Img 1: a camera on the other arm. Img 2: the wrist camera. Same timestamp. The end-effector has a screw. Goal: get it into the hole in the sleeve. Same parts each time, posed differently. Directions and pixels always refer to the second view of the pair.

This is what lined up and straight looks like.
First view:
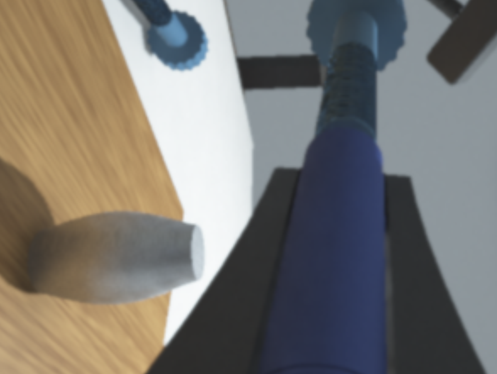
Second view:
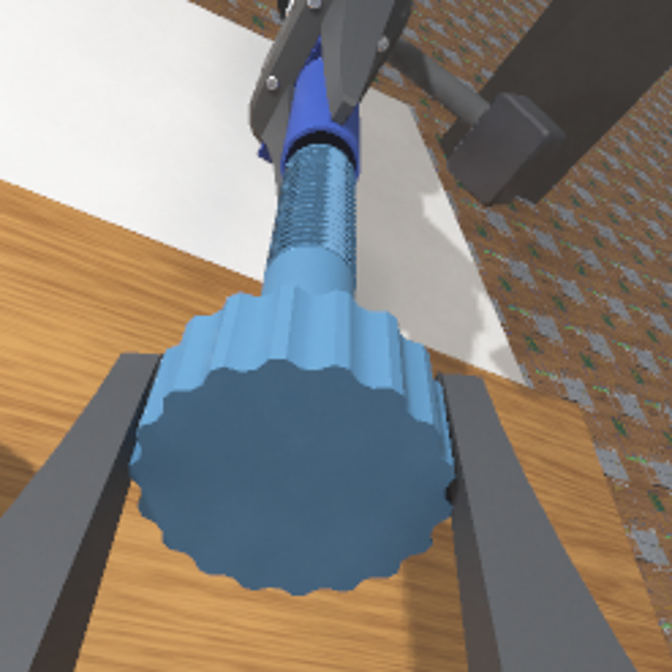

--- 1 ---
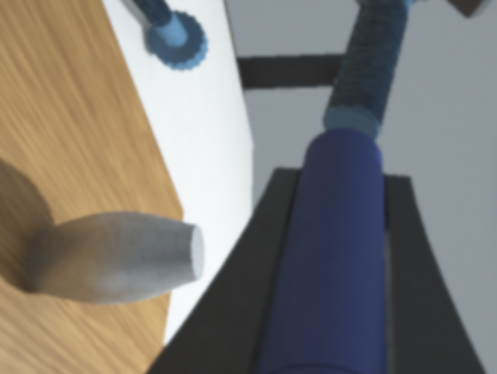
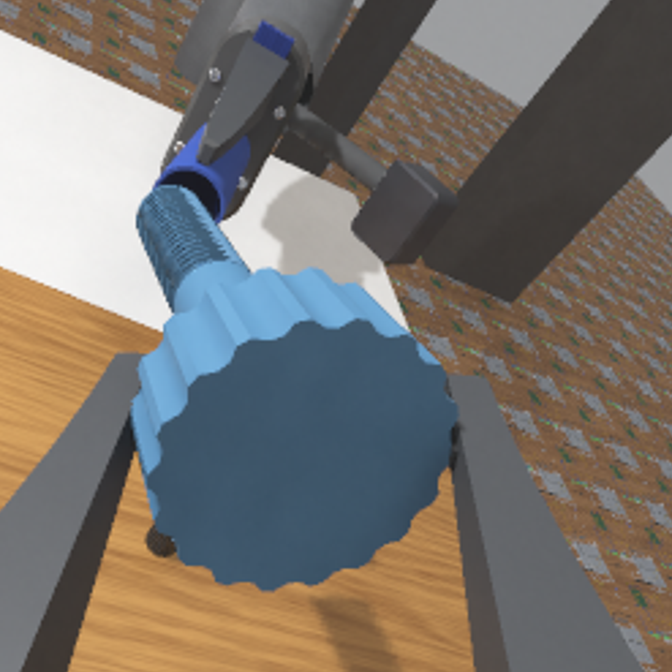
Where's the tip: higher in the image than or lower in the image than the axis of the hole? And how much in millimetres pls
higher, 1.8 mm
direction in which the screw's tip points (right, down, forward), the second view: [-0.28, -0.49, 0.83]

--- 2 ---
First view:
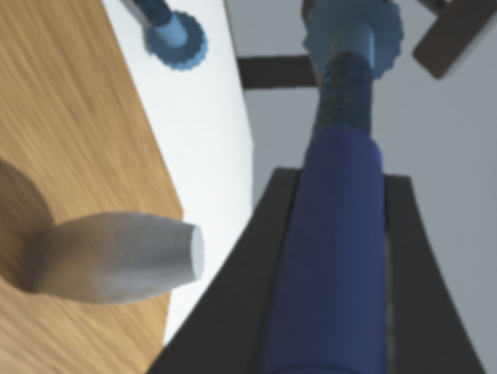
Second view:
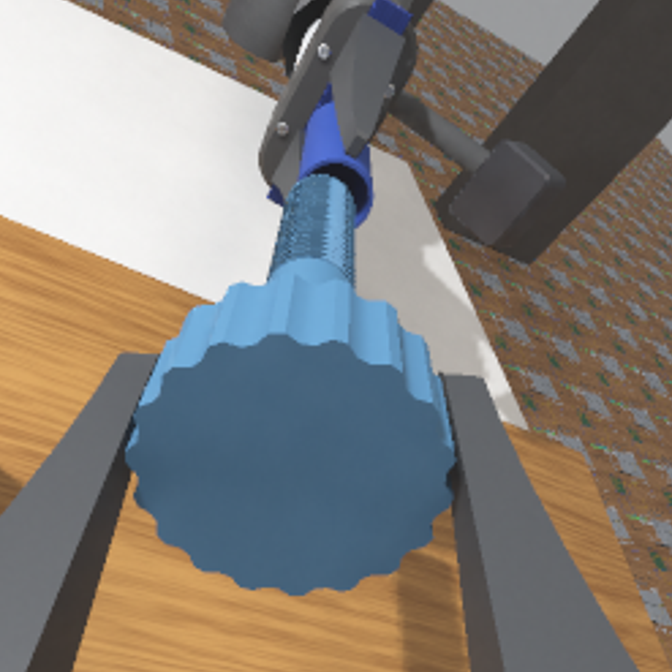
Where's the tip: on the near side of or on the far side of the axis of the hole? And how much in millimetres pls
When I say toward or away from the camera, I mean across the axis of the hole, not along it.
near side, 0.2 mm
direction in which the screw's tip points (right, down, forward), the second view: [0.09, -0.53, 0.84]

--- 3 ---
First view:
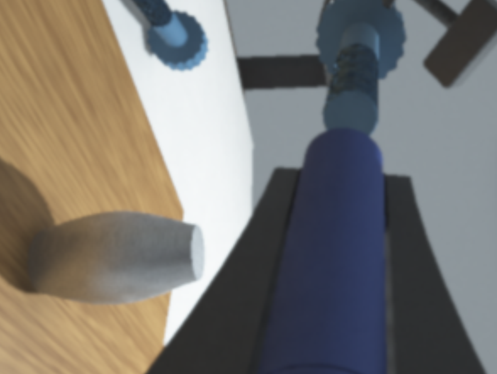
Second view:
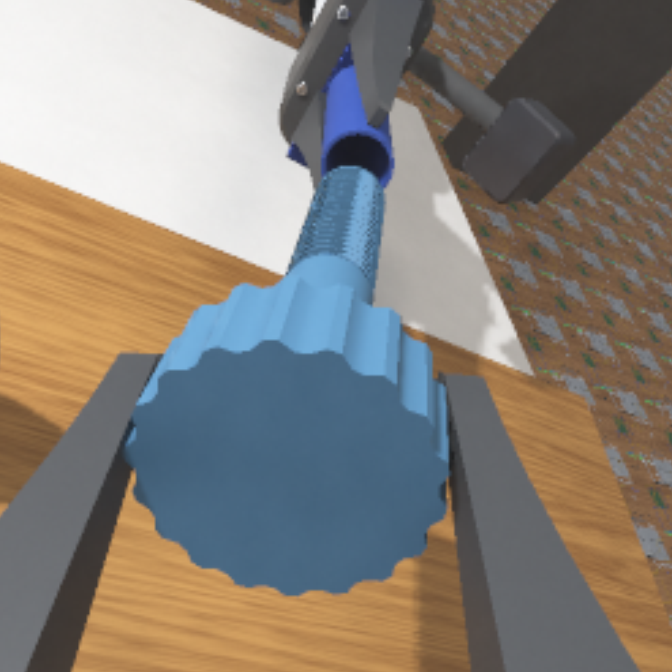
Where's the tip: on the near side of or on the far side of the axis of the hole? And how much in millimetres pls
near side, 2.3 mm
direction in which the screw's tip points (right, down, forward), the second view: [0.16, -0.55, 0.82]
